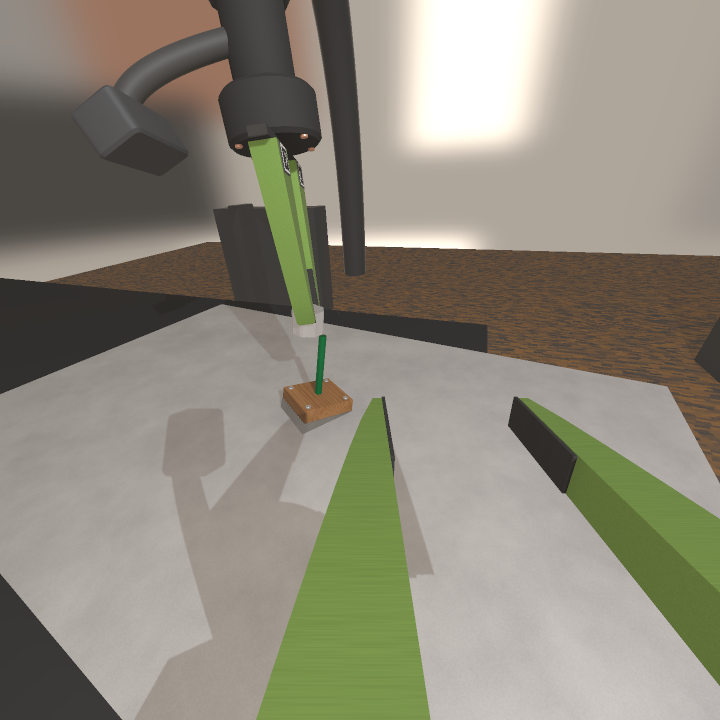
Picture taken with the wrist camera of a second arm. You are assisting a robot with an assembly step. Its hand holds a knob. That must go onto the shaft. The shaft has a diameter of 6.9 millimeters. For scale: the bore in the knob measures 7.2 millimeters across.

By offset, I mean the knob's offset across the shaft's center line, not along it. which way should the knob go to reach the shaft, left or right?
right
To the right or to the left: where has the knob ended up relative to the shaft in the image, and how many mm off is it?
To the left, 14 mm
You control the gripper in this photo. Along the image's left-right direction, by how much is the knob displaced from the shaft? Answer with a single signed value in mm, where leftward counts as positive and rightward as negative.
+14 mm
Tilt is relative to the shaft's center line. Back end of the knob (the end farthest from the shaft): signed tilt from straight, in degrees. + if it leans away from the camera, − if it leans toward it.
-4°
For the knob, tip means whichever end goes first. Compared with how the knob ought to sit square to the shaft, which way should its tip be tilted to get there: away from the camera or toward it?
Toward it
